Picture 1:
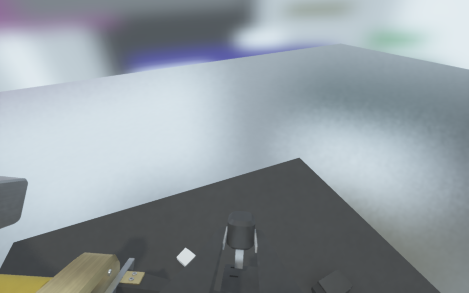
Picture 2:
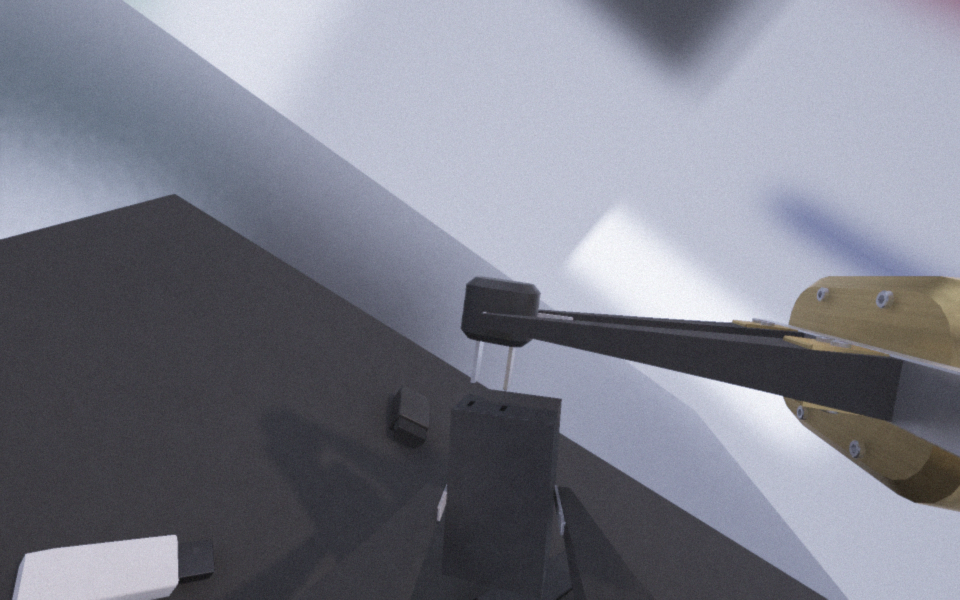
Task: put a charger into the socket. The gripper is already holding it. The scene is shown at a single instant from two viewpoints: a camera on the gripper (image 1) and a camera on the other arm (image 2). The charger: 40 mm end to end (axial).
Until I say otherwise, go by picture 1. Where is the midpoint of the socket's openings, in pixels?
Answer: (234, 271)
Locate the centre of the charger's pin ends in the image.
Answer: (238, 263)
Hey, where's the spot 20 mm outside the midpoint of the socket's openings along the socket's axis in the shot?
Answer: (235, 247)
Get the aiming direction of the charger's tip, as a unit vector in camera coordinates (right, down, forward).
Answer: [-0.06, 1.00, 0.06]
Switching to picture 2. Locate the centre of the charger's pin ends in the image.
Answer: (490, 385)
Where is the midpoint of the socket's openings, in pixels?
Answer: (487, 406)
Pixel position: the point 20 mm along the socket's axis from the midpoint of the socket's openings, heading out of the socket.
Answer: (490, 353)
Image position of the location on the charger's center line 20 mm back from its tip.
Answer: (497, 333)
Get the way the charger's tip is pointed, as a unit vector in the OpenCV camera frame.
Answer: [-0.13, 0.99, 0.10]
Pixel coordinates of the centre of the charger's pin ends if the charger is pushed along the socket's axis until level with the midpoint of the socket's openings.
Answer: (489, 403)
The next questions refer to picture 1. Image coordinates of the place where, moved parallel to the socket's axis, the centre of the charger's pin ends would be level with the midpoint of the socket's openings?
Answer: (238, 272)
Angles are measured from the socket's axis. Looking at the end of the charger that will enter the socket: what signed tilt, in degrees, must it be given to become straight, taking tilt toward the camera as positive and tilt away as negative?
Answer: 4°
